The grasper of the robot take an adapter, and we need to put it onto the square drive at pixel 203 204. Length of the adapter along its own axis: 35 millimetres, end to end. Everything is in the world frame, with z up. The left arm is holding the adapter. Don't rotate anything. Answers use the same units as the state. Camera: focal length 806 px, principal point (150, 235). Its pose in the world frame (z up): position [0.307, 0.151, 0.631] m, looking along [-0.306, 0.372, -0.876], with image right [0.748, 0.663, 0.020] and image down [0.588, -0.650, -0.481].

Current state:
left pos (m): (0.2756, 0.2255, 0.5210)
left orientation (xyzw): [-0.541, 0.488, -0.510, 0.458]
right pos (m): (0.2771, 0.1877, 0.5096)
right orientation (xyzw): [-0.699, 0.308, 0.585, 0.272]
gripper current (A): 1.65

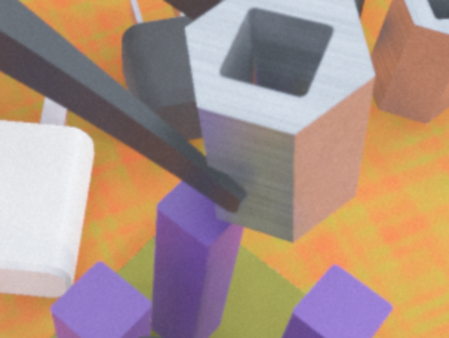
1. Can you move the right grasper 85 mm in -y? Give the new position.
(0.2771, 0.1027, 0.5096)
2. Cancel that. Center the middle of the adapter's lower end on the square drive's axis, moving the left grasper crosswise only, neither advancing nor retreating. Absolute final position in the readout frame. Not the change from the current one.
(0.2682, 0.2138, 0.5210)
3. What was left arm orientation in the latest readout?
[-0.541, 0.488, -0.510, 0.458]
